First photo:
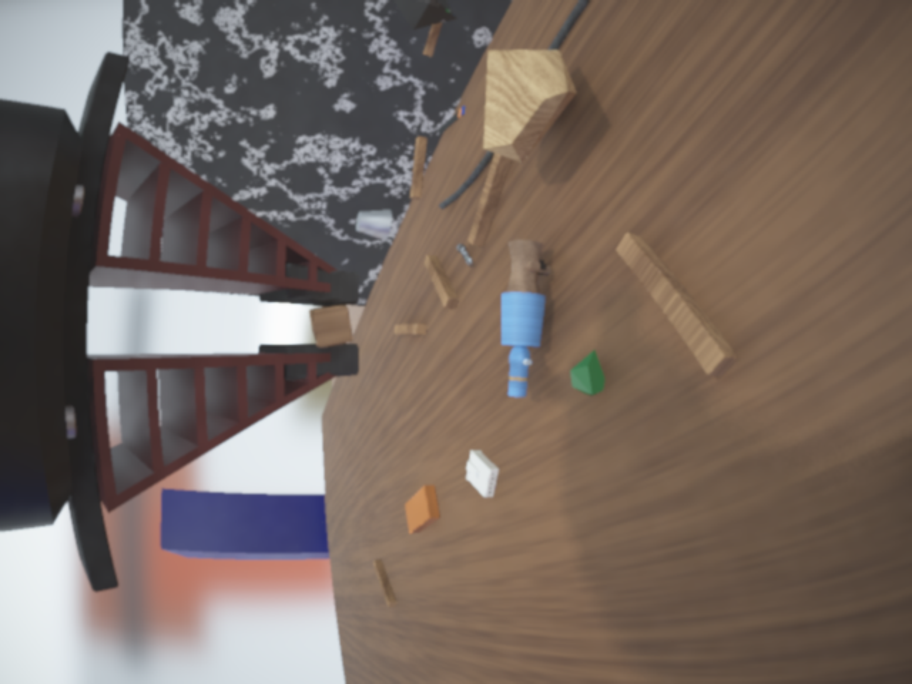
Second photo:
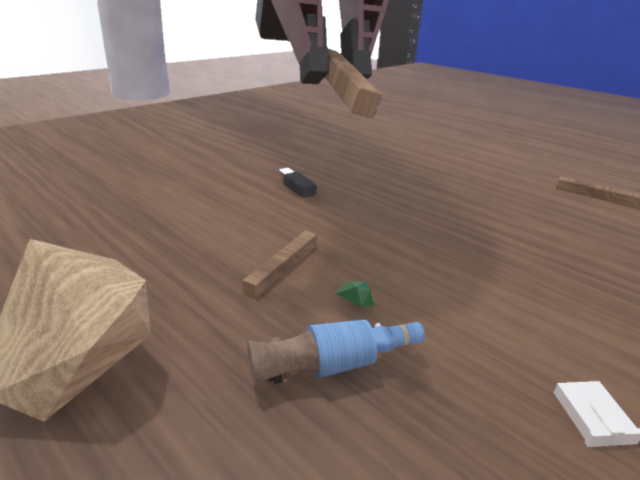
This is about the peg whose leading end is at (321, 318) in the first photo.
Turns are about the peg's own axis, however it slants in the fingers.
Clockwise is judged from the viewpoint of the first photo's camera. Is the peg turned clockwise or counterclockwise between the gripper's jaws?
Counterclockwise

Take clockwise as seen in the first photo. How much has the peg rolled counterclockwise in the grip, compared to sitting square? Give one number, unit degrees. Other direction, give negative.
10

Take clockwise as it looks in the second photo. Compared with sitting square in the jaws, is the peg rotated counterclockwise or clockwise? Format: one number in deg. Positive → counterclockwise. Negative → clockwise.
-10
